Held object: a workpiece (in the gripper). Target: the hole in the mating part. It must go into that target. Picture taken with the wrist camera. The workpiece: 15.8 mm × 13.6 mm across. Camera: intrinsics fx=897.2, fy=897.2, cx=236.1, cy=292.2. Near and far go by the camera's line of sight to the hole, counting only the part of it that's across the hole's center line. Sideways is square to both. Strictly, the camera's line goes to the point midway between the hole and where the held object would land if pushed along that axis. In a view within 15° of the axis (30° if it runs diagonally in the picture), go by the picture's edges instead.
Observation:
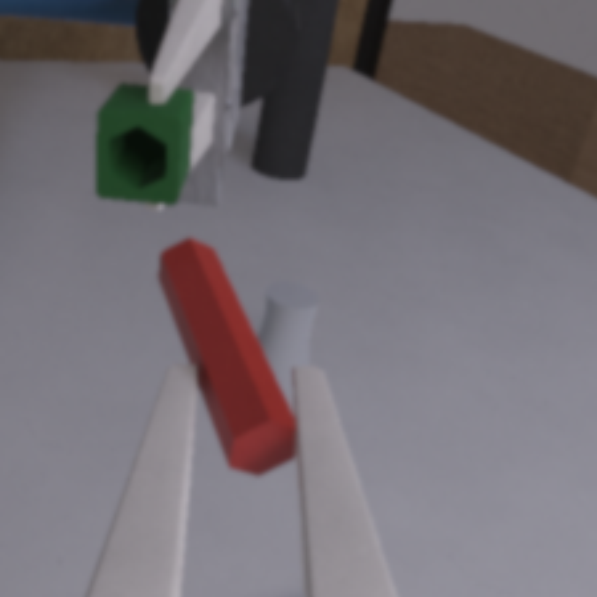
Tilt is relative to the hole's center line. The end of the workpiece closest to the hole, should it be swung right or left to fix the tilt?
It should be swung right.
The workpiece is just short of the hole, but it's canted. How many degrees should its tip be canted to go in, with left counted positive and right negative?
-24°
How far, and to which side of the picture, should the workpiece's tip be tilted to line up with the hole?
24° to the right
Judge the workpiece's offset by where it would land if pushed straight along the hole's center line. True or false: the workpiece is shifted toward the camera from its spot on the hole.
False
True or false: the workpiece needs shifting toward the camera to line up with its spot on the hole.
True
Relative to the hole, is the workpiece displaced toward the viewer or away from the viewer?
Away from the viewer
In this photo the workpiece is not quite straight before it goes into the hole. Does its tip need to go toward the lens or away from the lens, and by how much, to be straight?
Away from the lens, 3°
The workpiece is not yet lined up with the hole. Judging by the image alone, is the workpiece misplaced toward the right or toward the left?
Toward the right
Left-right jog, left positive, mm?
20.8 mm
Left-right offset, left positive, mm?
-20.8 mm
